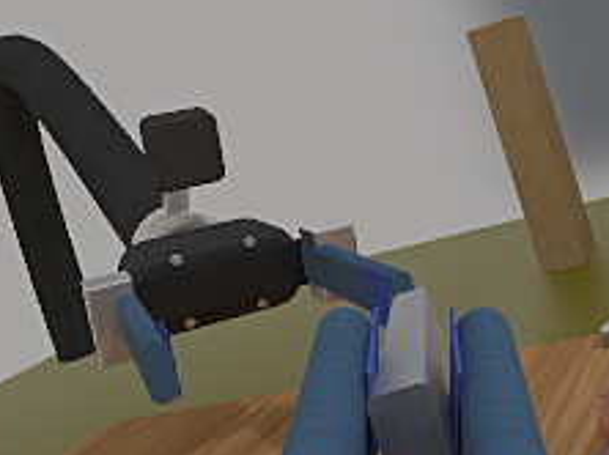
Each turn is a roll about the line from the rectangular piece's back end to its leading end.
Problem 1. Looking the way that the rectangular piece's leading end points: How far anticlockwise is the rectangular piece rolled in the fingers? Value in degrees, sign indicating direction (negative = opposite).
18
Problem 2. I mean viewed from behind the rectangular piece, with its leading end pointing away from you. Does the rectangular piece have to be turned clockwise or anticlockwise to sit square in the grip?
Clockwise
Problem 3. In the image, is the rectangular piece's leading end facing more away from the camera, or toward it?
Away
